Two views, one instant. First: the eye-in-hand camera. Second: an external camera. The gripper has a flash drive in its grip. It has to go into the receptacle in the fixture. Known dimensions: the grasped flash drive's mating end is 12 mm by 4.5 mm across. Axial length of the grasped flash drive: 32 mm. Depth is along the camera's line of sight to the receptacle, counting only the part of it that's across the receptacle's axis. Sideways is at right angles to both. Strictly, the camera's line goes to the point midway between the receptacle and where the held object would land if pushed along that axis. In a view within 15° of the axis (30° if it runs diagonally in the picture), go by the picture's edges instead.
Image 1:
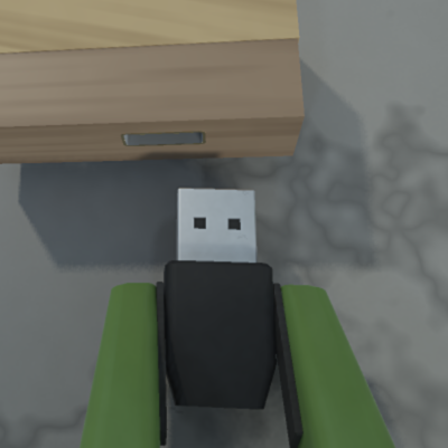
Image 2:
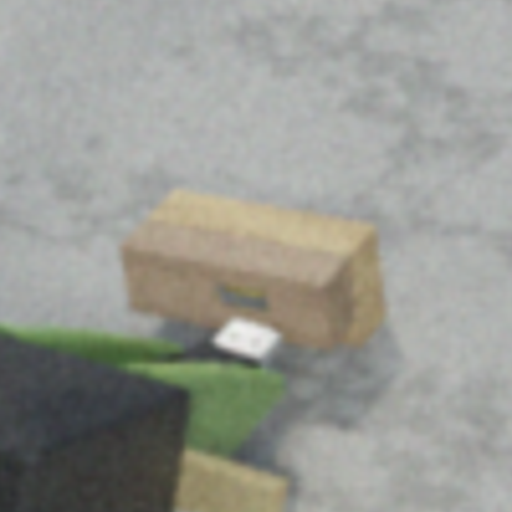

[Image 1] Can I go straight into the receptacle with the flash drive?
No. Twist the flash drive 6 deg counterclockwise, as seen from its back end. Shift the flash drive 8.0 mm left and 3.0 mm towards the camera. Then slide it straight in.
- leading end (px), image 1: [215, 192]
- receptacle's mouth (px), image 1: [163, 138]
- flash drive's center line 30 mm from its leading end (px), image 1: [218, 390]
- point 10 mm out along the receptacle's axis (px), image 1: [164, 198]
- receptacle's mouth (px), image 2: [243, 297]
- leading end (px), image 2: [258, 334]
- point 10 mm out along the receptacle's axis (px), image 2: [221, 320]
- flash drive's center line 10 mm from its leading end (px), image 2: [235, 358]
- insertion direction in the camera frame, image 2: [0.37, -0.51, 0.78]
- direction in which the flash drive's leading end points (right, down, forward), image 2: [0.39, -0.51, 0.77]
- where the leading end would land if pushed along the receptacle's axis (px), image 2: [275, 315]
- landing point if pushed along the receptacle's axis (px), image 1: [213, 144]
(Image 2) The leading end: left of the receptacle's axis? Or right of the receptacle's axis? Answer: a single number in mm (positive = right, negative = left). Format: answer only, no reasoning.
+8.1
